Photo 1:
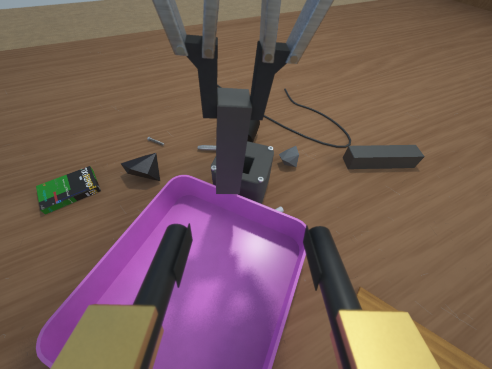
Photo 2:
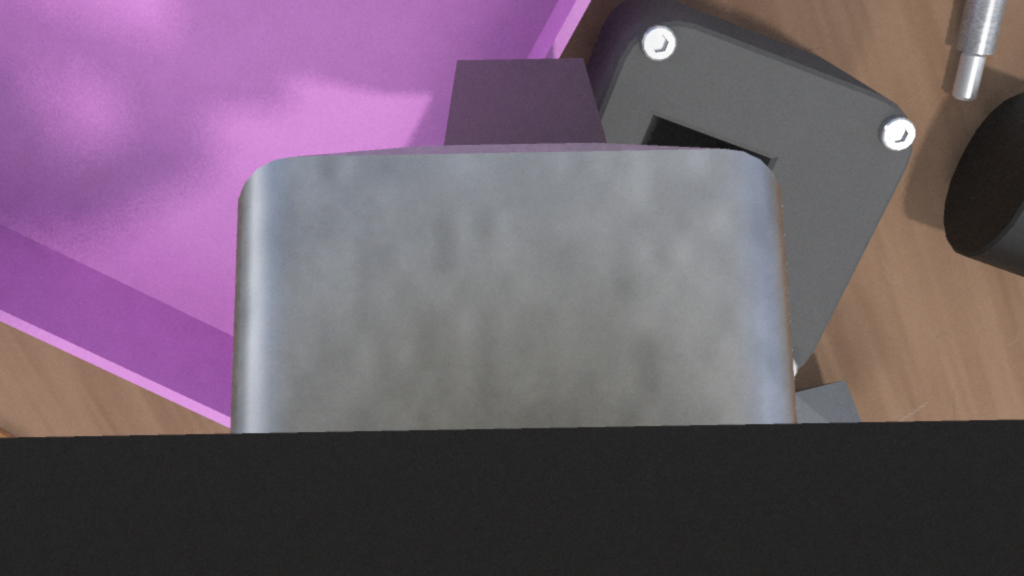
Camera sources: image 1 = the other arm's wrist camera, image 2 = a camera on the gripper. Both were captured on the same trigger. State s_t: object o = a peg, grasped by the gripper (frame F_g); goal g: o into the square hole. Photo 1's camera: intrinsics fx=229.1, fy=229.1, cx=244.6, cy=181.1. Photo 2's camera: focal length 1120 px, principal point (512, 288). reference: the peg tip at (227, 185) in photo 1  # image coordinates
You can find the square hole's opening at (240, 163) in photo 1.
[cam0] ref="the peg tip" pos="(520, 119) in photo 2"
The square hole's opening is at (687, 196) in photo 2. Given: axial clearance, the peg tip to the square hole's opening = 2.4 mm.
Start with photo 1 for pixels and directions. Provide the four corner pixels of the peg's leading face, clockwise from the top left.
(216, 177), (237, 177), (238, 194), (216, 194)

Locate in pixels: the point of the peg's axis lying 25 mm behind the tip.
(228, 169)

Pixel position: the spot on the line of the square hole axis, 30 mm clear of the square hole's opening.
(241, 143)

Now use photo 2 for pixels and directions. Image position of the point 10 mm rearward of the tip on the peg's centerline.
(521, 134)

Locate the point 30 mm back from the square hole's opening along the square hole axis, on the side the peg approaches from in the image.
(712, 243)

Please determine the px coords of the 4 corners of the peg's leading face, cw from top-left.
(461, 63), (578, 61), (577, 172), (465, 174)

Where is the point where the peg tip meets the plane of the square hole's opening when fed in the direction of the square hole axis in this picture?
(520, 116)

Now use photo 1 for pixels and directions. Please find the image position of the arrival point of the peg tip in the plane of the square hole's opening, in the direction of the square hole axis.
(227, 186)

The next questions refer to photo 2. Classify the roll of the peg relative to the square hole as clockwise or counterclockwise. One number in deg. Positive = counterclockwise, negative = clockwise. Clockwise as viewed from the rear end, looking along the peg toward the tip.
21

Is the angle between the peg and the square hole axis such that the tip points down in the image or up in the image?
up

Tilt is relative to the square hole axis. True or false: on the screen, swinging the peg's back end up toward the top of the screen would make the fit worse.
False

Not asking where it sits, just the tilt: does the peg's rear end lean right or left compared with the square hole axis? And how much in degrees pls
right, 1 deg

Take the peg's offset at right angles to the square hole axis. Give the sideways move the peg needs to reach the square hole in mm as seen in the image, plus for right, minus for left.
+33 mm

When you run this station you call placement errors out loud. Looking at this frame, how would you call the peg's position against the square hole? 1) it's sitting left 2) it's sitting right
1

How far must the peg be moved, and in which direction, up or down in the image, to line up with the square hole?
16 mm down

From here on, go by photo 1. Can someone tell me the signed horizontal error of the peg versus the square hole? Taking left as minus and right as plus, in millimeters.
-15 mm

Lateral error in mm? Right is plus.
-15 mm

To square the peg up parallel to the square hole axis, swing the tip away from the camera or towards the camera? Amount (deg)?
away, 1 deg
